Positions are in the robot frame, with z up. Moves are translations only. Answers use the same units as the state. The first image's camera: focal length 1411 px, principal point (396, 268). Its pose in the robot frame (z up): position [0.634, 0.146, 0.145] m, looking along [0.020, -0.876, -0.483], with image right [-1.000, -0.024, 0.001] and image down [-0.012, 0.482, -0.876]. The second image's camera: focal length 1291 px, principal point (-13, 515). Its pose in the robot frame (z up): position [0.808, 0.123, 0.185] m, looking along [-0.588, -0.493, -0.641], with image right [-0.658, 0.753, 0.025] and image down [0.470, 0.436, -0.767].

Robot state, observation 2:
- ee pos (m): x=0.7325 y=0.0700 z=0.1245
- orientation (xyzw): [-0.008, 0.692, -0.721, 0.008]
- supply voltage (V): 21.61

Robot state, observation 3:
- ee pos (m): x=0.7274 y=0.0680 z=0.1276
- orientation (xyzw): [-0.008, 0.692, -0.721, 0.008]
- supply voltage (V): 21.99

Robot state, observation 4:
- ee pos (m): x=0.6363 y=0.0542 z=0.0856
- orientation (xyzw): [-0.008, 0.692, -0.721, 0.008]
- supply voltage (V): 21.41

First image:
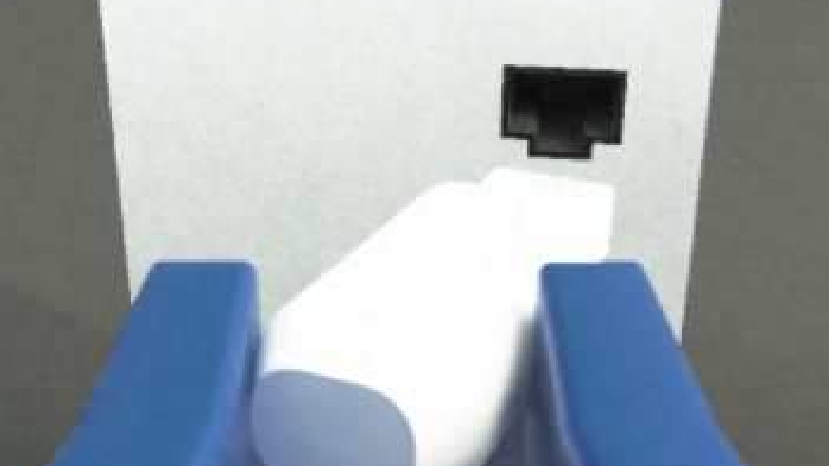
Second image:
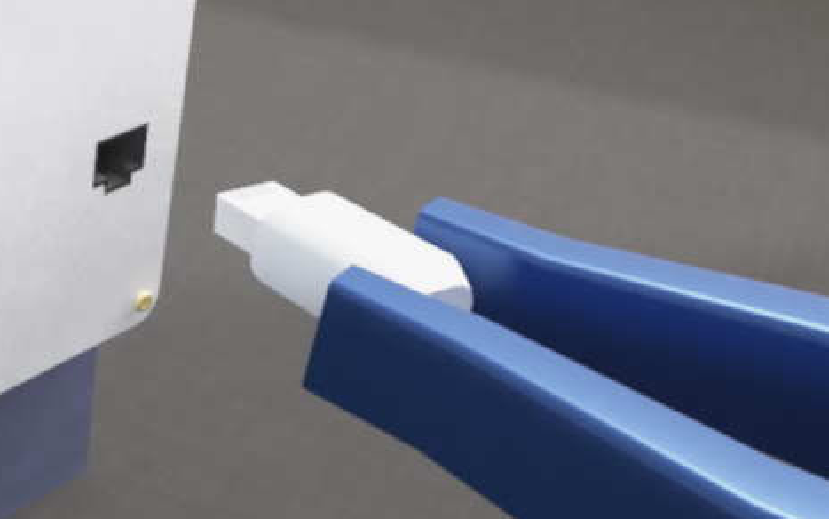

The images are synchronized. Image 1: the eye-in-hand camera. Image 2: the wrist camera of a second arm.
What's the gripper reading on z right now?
0.0856
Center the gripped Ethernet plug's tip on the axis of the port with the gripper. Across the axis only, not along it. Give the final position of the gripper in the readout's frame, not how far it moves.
x=0.6363 y=0.0542 z=0.0847
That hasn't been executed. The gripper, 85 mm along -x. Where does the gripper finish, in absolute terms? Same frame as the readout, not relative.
x=0.5513 y=0.0542 z=0.0856
